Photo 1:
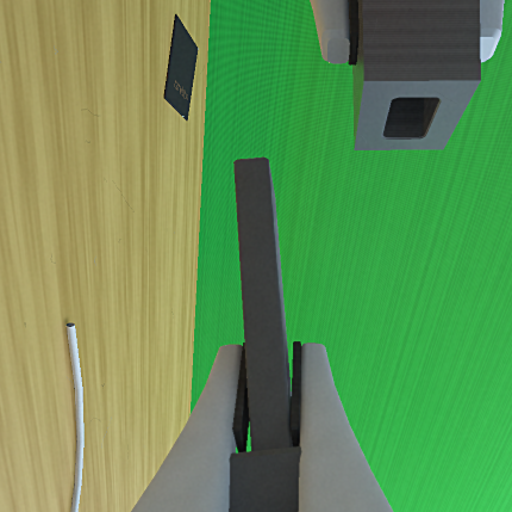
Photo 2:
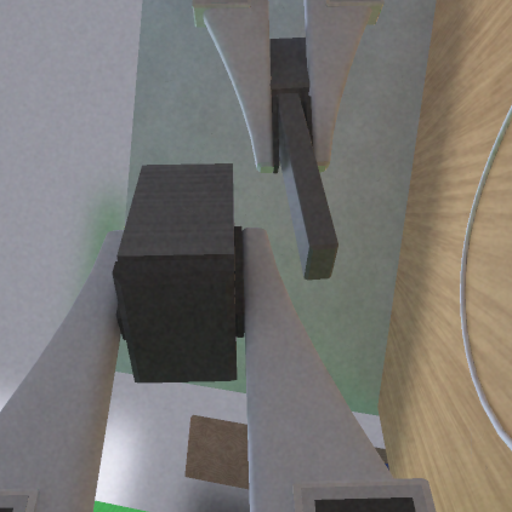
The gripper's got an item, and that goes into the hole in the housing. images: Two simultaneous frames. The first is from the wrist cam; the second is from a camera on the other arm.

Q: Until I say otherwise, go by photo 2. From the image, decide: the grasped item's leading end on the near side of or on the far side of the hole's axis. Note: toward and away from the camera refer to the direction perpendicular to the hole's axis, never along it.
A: Far side
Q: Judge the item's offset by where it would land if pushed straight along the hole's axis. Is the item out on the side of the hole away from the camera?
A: Yes
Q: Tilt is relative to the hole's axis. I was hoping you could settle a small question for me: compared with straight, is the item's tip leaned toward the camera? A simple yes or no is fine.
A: No
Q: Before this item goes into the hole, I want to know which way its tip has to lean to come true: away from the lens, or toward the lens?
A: Toward the lens
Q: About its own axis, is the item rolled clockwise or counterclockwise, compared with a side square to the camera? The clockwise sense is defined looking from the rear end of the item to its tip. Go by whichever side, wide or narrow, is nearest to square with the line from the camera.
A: Counterclockwise
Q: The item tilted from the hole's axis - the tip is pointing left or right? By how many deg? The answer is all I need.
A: Right, 3°
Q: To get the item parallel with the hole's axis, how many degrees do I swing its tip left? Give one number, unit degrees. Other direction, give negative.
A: 3
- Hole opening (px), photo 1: (409, 120)
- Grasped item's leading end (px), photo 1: (255, 177)
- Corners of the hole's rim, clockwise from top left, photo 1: (392, 98), (441, 97), (423, 138), (382, 139)
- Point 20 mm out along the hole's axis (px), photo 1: (411, 234)
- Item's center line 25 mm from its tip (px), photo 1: (263, 289)
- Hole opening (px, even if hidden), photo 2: (191, 216)
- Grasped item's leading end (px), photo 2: (321, 264)
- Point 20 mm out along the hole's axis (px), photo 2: (196, 171)
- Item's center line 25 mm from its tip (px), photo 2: (303, 189)
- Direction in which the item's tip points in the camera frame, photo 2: [0.10, 0.80, -0.60]
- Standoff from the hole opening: 4 mm
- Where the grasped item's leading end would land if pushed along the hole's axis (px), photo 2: (323, 274)
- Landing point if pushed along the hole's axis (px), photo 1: (254, 160)
